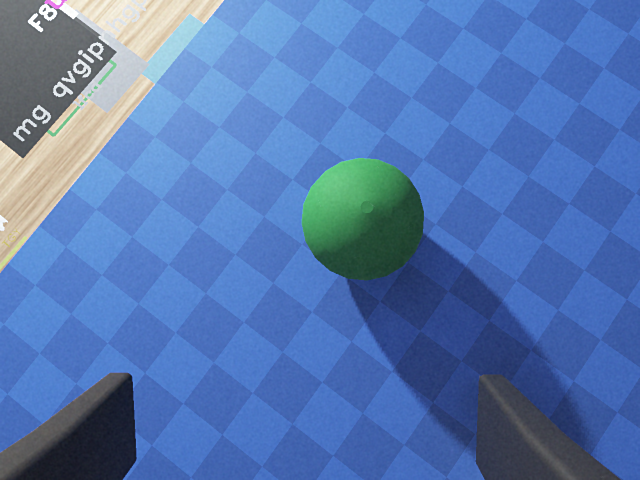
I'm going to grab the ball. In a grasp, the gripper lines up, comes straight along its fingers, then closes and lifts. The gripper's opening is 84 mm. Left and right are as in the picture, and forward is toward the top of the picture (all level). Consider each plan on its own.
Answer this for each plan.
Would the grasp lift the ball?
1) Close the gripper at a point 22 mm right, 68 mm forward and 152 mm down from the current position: Yes.
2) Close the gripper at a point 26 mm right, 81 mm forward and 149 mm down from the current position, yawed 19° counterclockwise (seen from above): Yes.
